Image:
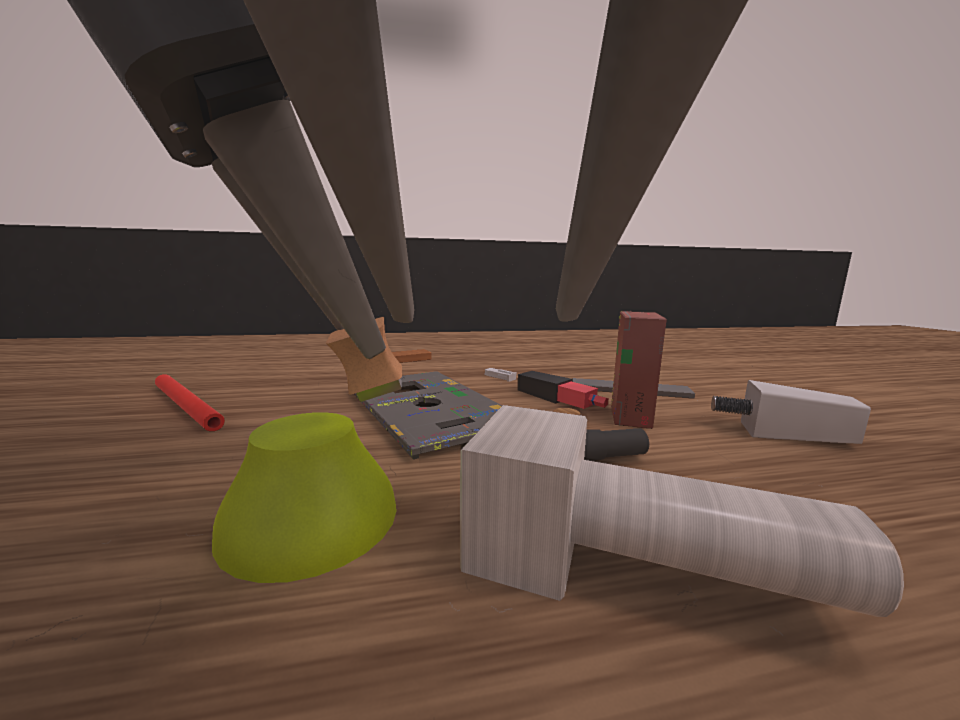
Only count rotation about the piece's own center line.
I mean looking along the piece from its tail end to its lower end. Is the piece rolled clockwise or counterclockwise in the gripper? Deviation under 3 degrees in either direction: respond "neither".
clockwise

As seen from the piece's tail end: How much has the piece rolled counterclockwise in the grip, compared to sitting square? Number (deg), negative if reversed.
-22

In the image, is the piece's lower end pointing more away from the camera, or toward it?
away

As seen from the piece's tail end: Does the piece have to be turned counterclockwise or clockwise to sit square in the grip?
counterclockwise

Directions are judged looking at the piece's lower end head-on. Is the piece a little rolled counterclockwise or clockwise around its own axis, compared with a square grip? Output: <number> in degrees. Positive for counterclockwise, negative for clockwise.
22
